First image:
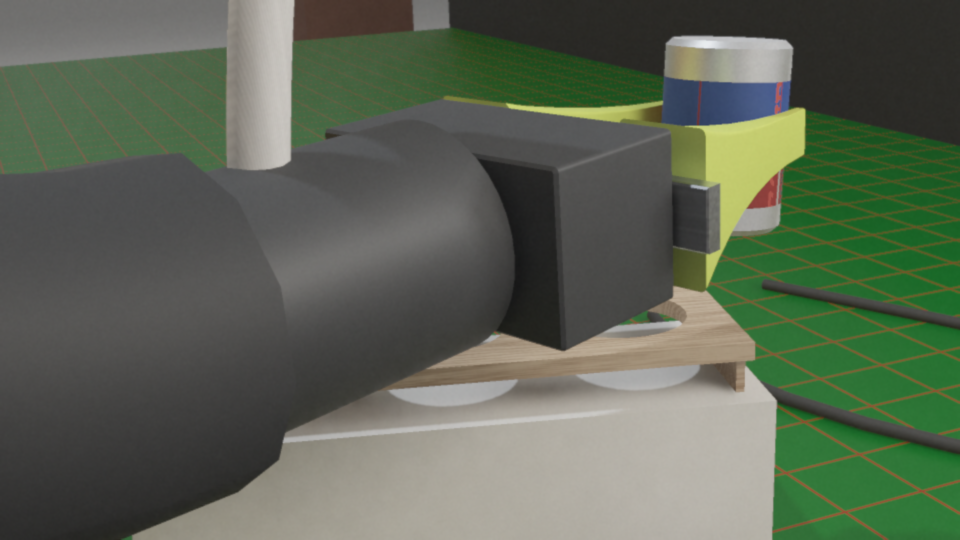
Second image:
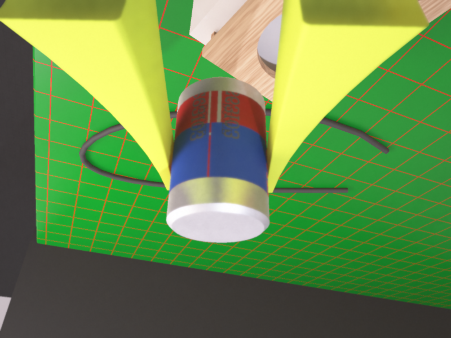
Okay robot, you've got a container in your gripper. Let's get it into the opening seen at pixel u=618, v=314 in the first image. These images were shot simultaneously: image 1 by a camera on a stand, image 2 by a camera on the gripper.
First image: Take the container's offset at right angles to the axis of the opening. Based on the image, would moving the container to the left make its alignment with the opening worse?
No

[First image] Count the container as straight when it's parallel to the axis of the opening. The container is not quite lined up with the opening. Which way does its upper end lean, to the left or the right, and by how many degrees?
To the right, 2.9°

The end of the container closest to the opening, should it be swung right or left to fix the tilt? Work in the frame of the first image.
It should be swung right.

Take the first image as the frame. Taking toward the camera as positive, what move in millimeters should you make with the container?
-24.2 mm

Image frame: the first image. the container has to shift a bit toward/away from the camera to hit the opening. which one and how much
away, 24.2 mm

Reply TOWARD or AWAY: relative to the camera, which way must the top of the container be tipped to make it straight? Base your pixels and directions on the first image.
TOWARD

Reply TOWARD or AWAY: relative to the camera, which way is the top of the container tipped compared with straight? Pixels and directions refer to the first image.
AWAY

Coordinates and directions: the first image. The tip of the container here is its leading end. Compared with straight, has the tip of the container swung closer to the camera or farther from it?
closer
